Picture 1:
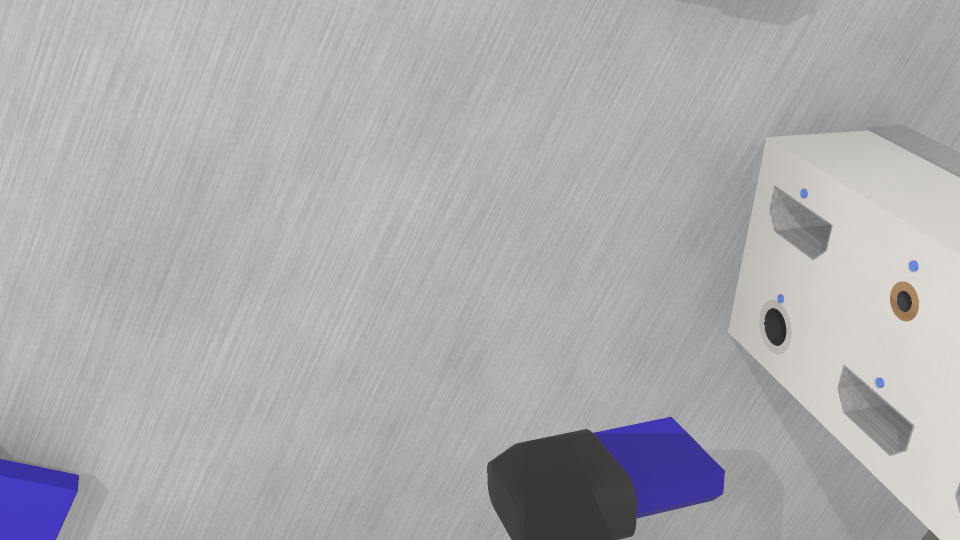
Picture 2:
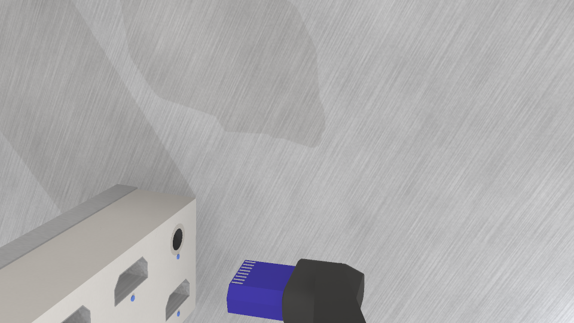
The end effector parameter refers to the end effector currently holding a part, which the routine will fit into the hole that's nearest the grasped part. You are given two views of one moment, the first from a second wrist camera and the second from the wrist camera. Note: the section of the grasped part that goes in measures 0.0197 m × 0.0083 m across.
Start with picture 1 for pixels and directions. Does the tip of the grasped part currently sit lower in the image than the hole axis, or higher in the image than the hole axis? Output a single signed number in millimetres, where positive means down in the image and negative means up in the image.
3.3
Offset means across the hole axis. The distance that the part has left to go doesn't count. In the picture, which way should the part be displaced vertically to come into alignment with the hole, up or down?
Up
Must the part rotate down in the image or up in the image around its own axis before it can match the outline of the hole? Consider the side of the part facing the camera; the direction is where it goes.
down
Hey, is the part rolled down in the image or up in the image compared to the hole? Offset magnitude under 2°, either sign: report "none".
up
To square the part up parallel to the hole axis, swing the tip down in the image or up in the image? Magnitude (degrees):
3° down
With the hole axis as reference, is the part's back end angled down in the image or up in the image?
down
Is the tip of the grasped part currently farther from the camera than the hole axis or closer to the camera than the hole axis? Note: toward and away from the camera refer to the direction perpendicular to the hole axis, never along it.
farther
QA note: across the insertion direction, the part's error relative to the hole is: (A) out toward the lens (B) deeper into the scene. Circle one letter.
B
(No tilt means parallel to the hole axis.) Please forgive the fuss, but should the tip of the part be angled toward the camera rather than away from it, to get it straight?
No
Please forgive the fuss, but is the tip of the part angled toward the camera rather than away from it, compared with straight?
Yes
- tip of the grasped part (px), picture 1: (696, 461)
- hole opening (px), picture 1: (871, 413)
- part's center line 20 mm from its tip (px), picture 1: (598, 482)
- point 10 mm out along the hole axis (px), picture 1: (828, 421)
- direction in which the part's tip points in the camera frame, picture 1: [0.95, -0.15, 0.26]
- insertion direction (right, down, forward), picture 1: [0.95, -0.10, 0.29]
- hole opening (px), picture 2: (131, 278)
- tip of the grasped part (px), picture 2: (238, 282)
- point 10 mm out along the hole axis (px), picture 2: (159, 284)
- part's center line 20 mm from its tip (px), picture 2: (299, 291)
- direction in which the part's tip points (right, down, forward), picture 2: [-0.96, -0.07, 0.27]
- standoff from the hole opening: 36.8 mm
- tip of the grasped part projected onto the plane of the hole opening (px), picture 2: (132, 262)
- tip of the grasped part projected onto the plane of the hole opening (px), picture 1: (862, 432)
